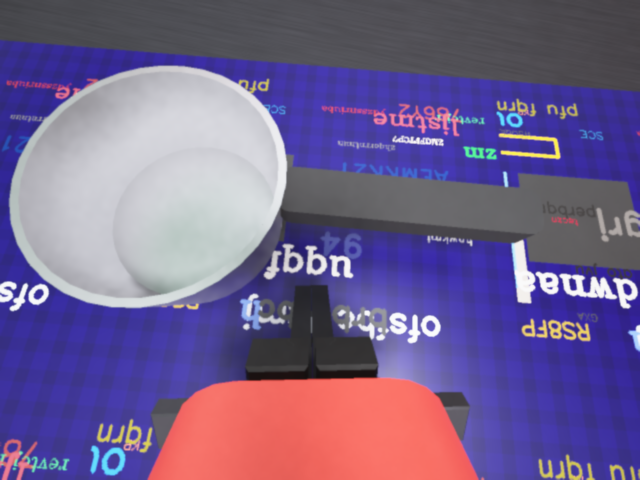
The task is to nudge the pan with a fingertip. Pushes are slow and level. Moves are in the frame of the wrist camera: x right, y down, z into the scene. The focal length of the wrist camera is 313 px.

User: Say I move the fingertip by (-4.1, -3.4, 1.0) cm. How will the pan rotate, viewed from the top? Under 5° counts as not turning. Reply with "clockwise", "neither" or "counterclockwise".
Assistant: neither
